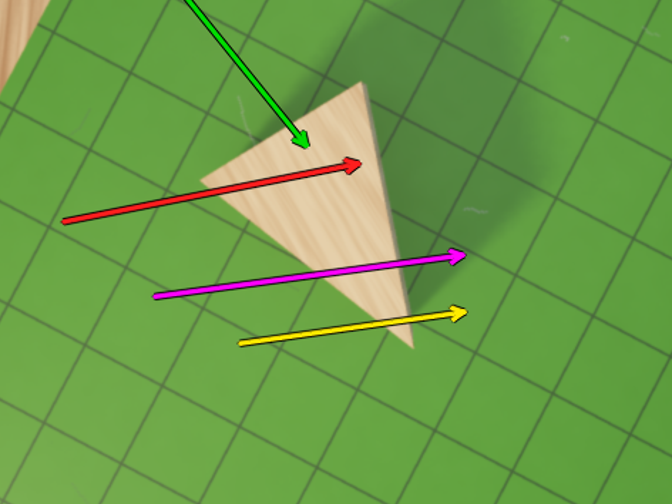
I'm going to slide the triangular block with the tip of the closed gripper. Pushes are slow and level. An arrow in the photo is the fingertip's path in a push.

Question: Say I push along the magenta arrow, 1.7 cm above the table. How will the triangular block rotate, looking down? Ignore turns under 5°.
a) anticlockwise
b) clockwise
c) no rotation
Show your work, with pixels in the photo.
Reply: The push goes from (155, 296) to (462, 255).
In the photo, it goes mostly right.
The center of mass is at (330, 196).
The push's line passes below the center of mass.
Pushing right, below the center of mass, turns it counterclockwise.
Answer: a
